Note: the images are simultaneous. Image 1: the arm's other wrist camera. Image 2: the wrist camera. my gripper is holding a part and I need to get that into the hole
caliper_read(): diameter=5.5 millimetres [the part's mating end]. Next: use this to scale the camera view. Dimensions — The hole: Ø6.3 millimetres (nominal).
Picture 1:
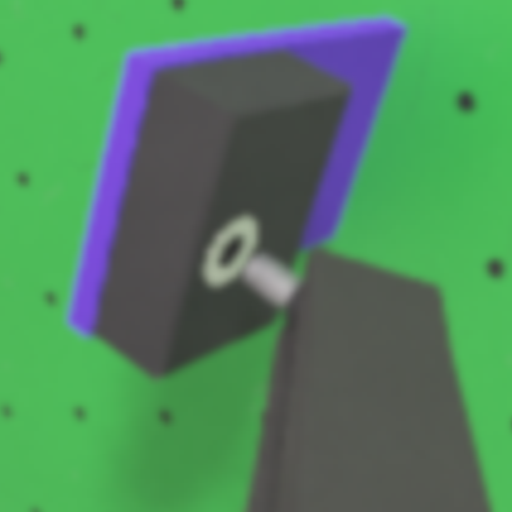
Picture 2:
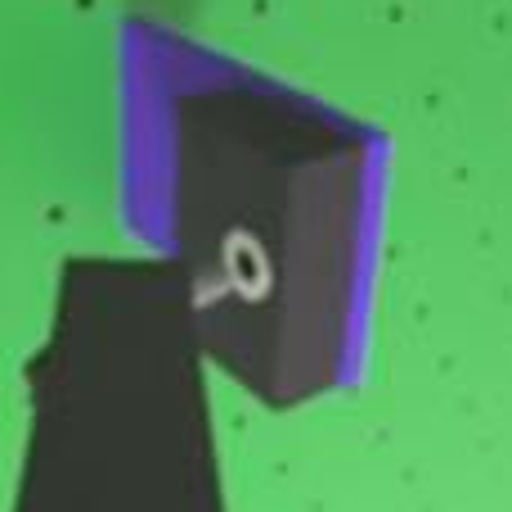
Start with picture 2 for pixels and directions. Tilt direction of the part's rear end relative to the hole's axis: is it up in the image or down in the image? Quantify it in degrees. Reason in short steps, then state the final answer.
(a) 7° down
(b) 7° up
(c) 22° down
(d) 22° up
Tip at (224, 274)
30 mm back along its center line: (85, 350)
If it were straight, that would be at (70, 331)
The difference has a component of 22.9 px down in the image
At about 6.56 px/mm, that's 22.9 / 6.56 = 3.5 mm
Its rear end leans asin(3.5 / 30) = 7° that way, so its tip points up in the image
Final answer: a
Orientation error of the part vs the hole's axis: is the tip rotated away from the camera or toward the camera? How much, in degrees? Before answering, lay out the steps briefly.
Tip at (224, 274)
30 mm back along its center line: (85, 350)
If it were straight, that would be at (70, 331)
The difference has a component of 5.9 px toward the camera
At about 2.62 px/mm, that's 5.9 / 2.62 = 2.3 mm
Its rear end leans asin(2.3 / 30) = 4° that way, so its tip points away from the camera
Final answer: 4° away
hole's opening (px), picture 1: (231, 251)
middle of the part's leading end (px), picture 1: (253, 267)
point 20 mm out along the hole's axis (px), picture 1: (330, 315)
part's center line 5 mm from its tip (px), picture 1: (275, 282)
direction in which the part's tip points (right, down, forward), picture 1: [-0.71, -0.50, 0.49]
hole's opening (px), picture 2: (246, 265)
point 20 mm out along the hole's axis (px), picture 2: (149, 301)
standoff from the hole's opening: 4.8 mm
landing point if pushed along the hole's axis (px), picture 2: (247, 265)
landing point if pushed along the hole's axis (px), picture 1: (230, 252)
